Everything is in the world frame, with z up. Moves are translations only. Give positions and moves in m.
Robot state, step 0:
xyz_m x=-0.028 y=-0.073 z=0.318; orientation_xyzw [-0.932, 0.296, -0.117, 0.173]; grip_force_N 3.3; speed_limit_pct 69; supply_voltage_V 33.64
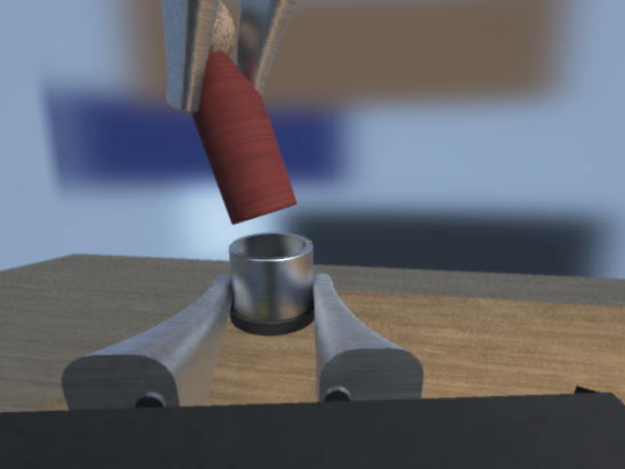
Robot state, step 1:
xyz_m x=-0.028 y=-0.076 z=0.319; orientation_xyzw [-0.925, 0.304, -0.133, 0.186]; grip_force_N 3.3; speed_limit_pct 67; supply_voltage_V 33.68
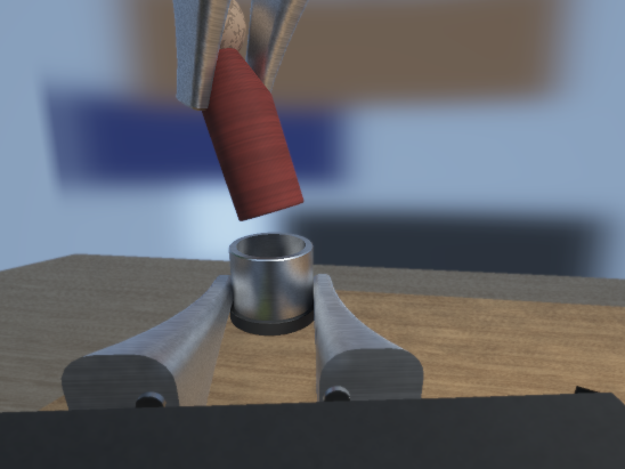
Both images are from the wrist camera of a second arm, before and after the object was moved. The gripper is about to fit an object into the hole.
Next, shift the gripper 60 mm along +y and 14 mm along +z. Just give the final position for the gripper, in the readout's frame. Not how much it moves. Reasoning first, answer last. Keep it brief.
Now at x=-0.028 y=-0.076 z=0.319
Move by x=0.000 y=0.060 z=0.014
x: -0.028 + 0.000 = -0.028
y: -0.076 + 0.060 = -0.016
z: 0.319 + 0.014 = 0.333
Answer: x=-0.028 y=-0.016 z=0.333

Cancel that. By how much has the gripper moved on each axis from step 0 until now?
x=0.000 y=-0.003 z=0.001
